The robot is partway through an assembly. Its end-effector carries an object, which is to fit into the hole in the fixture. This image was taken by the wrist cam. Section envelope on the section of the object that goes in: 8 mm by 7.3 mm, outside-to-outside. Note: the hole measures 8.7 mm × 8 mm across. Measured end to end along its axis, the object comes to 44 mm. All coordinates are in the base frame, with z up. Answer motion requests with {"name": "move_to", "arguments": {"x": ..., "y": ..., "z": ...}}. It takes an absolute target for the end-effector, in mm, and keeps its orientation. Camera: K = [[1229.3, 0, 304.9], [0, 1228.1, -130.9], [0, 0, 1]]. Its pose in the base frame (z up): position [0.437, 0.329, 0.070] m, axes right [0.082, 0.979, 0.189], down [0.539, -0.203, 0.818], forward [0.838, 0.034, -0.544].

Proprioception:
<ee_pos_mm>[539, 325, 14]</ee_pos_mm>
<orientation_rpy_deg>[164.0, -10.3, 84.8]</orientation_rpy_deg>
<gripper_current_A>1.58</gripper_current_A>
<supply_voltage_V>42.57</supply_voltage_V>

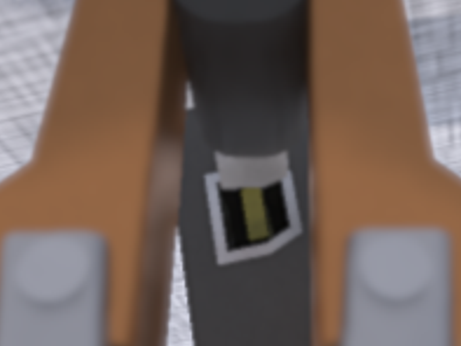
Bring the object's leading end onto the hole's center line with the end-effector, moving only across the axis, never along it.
{"name": "move_to", "arguments": {"x": 539, "y": 323, "z": 16}}
